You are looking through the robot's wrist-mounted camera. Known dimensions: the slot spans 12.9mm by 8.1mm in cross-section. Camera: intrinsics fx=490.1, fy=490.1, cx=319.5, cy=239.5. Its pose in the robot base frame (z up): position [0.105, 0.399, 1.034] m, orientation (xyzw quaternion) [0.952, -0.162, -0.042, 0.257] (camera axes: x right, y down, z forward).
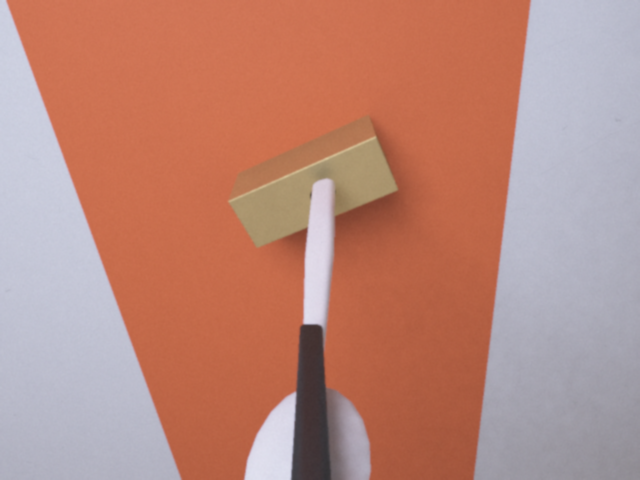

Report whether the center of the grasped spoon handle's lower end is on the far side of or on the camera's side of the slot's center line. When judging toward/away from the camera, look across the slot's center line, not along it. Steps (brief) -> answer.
Leading end at (324, 182), slot at (322, 194)
Gap along the axis ≈ 4.4 mm
Pushed straight in, it lands at (324, 178)
Its miss has a component of 15.1 px towards the camera
Scale that way ≈ 1.92 px/mm
Offset = 15.1 / 1.92 = 7.9 mm
Answer: Camera's side
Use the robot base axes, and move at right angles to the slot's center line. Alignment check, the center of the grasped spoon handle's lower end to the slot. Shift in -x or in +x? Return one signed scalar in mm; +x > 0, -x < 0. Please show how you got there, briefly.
Move right ≈ -0.7 mm, along [0.95, -0.31, 0.00]
Move away from the camera ≈ 7.9 mm, along [-0.31, -0.95, 0.00]
x: -0.7 × 0.95 + 7.9 × -0.31 = -3.1 mm
Answer: -3.1
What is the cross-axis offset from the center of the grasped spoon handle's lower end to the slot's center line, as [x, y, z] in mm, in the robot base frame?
[-3.1, -7.3, 0.0]
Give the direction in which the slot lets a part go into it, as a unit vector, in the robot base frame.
[0.00, 0.00, -1.00]
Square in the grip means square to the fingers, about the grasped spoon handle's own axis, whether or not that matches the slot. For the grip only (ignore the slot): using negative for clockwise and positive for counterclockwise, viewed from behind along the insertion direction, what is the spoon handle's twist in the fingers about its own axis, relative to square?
17°
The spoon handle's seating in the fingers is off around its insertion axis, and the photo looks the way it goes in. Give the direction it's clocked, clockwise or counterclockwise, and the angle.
counterclockwise, 17°
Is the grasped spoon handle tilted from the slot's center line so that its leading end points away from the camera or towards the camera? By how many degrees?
Towards, 1°
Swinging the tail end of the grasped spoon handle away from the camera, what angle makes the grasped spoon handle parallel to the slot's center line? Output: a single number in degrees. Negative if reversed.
-1
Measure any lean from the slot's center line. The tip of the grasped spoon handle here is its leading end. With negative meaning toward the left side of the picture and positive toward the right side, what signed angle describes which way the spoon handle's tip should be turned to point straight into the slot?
-2°
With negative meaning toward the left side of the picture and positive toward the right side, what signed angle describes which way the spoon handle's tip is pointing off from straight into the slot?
+2°
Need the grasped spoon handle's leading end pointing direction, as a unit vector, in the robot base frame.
[0.04, 0.01, -1.00]
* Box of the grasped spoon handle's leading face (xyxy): [317, 178, 330, 186]
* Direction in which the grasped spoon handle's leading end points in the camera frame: [0.03, -0.52, 0.85]
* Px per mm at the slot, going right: 2.1
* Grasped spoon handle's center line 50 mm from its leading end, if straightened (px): (325, 235)
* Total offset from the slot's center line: 7.9 mm
